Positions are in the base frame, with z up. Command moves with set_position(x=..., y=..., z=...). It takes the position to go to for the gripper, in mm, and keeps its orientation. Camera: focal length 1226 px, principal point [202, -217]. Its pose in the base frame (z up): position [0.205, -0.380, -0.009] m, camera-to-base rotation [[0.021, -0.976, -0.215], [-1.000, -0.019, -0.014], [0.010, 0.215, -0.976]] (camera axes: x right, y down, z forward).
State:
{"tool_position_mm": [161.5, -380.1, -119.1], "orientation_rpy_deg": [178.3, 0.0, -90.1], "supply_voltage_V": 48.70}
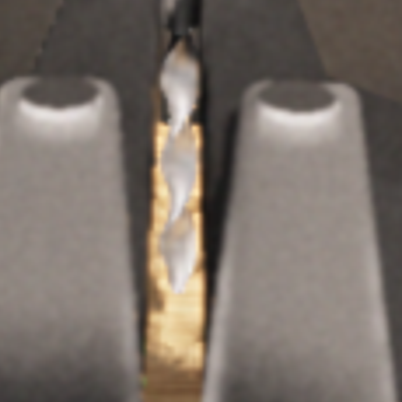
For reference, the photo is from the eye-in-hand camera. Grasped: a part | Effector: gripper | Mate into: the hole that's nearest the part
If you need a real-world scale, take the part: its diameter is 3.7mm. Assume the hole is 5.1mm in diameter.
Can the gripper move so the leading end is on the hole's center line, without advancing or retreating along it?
set_position(x=161.5, y=-380.6, z=-119.3)
